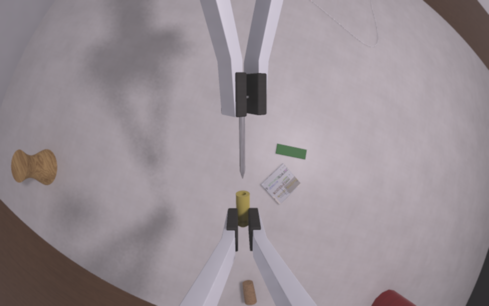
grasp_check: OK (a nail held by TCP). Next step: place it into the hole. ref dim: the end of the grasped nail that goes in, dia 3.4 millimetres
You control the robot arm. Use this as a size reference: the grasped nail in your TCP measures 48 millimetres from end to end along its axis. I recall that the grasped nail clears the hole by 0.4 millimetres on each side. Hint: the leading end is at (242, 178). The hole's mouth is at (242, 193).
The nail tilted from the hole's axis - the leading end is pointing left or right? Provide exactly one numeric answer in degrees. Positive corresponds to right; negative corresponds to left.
0
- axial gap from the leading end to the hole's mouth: 10.1 mm
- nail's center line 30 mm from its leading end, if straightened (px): (242, 128)
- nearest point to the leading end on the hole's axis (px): (242, 178)
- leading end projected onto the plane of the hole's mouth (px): (242, 193)
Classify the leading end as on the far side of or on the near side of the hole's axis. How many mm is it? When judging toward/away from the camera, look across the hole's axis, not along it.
0.0 mm
